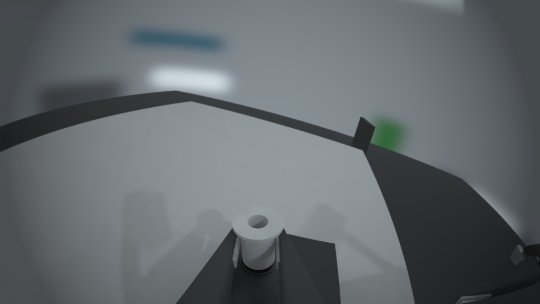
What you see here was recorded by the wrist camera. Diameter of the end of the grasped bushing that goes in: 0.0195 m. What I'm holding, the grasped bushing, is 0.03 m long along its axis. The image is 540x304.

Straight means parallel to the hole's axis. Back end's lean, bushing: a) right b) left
b
